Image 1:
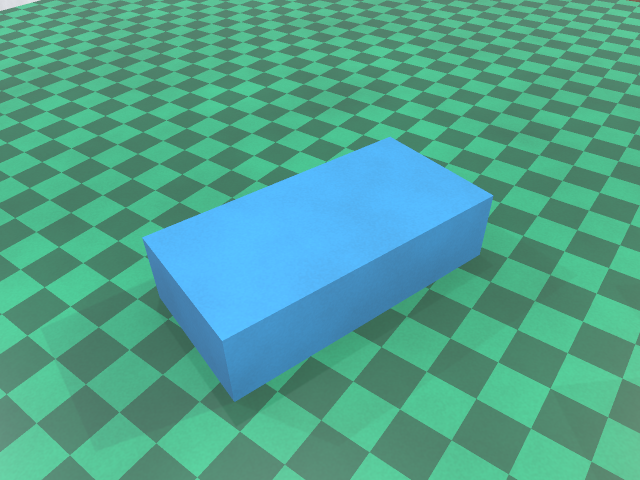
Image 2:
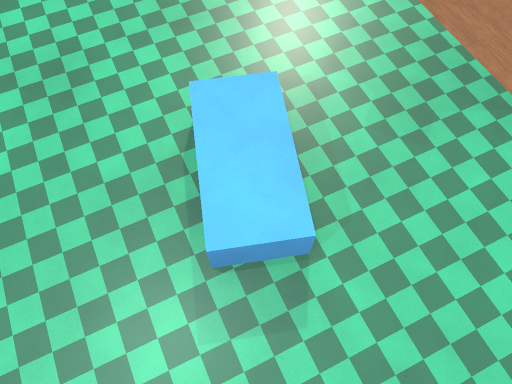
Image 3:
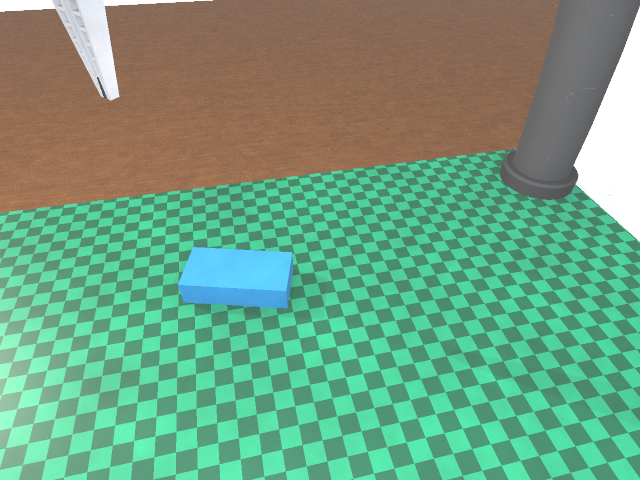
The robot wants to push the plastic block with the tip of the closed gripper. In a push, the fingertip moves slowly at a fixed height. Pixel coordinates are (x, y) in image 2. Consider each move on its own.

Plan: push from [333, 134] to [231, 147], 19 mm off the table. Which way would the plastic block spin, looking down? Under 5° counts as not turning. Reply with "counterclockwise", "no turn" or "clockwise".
counterclockwise

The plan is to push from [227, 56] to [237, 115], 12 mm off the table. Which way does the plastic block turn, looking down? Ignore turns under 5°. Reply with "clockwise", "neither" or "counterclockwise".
neither

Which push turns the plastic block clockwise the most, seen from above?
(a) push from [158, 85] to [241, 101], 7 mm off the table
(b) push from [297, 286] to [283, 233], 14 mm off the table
(a)

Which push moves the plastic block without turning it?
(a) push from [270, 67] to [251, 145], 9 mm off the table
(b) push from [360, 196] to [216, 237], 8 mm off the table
(a)

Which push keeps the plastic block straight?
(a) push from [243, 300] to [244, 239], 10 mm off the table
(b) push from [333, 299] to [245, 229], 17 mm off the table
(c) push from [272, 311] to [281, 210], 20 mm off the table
(a)

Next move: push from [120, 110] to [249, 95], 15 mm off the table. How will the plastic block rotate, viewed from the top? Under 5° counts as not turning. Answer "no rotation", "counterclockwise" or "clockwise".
clockwise

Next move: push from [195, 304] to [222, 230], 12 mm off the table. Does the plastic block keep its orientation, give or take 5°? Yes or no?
Yes

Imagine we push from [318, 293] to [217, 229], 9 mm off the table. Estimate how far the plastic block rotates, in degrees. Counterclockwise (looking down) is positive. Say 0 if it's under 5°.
-23

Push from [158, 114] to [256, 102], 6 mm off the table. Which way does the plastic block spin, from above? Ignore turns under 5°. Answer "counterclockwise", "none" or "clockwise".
clockwise
